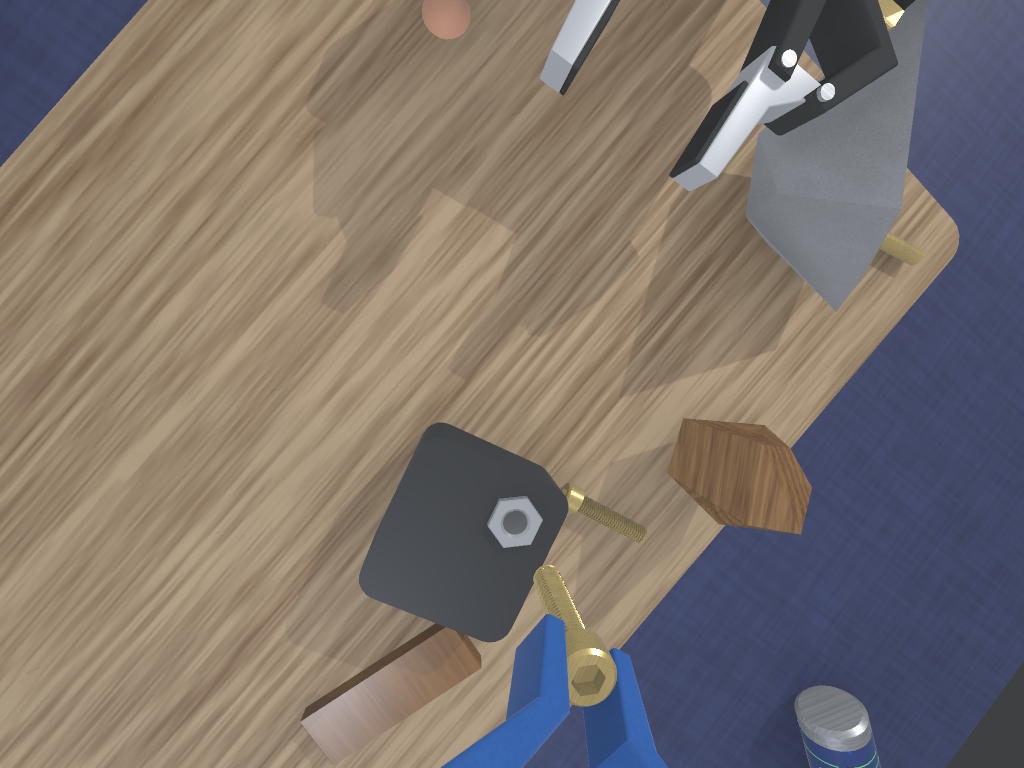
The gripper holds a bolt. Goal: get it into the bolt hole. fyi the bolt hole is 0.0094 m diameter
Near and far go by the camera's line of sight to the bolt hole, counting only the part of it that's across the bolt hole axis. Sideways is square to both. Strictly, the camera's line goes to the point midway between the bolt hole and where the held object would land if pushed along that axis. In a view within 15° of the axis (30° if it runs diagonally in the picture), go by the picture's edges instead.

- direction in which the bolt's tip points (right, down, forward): [-0.12, -0.09, 0.99]
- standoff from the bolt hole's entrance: 43.0 mm
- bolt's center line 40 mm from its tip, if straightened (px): (585,672)
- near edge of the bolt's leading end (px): (542,565)
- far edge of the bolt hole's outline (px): (519,534)
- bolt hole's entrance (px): (515,523)
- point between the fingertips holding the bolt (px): (572,653)
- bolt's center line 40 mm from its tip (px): (585,672)
